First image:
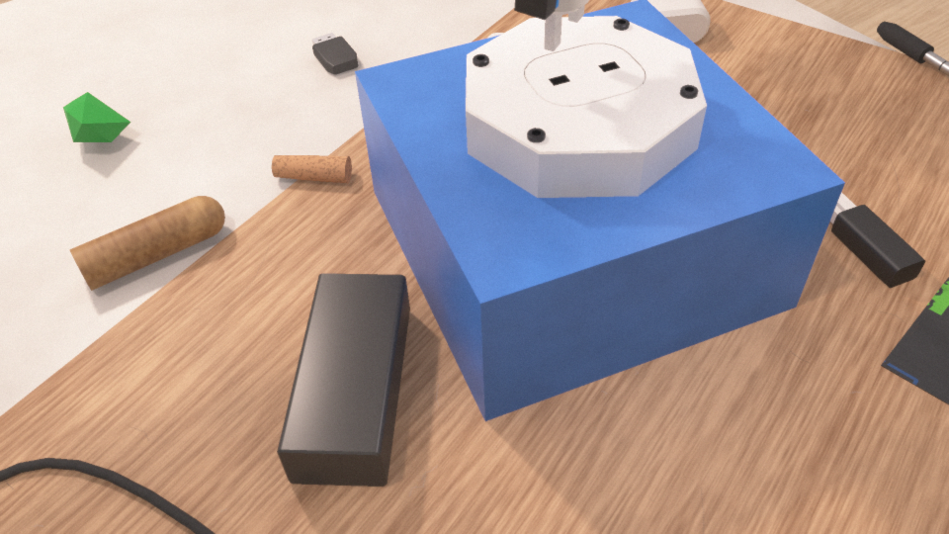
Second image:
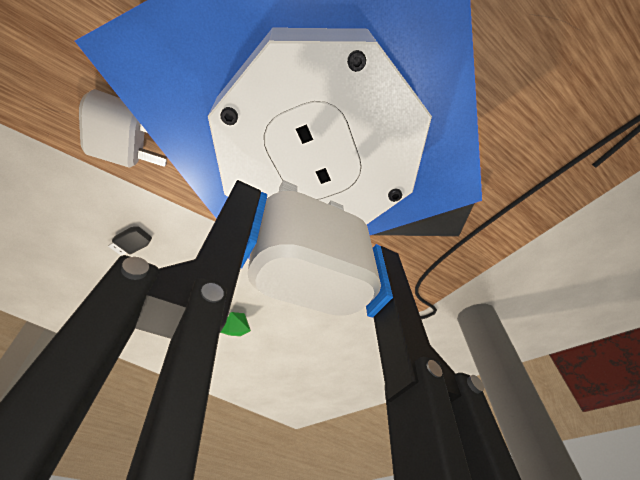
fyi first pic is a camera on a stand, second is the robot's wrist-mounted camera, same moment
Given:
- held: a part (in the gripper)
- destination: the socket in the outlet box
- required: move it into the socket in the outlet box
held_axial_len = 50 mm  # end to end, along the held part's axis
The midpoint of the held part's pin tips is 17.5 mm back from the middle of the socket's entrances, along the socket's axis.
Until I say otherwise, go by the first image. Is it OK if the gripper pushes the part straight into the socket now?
Not yet. Twist the part 39.7° clockwise, as seen from its back end. Move the part 8.8 mm to the right and 0.5 mm nearer to the camera. Then slide it straight in.
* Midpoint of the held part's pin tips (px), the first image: (564, 32)
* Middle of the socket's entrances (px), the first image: (584, 73)
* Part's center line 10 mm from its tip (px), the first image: (565, 8)
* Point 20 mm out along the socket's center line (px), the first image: (588, 28)
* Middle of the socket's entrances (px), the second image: (314, 156)
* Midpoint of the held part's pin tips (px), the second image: (312, 195)
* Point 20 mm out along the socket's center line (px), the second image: (316, 181)
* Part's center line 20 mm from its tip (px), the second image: (313, 227)
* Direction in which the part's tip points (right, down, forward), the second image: [-0.05, -0.69, 0.73]
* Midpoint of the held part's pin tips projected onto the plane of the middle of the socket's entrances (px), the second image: (310, 173)
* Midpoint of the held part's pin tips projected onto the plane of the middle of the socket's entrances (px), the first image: (562, 71)
